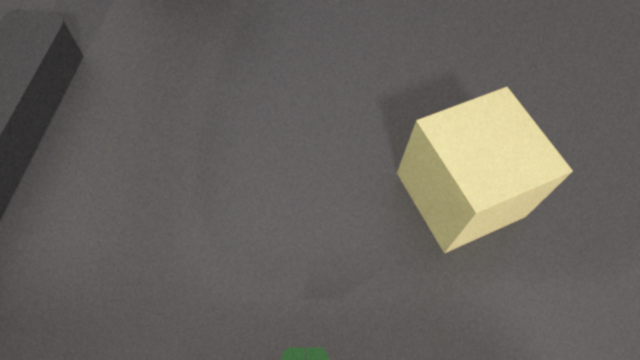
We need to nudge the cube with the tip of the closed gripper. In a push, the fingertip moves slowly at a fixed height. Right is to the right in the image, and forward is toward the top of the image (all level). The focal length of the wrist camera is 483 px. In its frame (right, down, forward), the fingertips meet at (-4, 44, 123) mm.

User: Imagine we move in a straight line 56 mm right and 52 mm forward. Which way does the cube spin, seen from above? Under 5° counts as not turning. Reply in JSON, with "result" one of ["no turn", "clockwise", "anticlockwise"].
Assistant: {"result": "anticlockwise"}
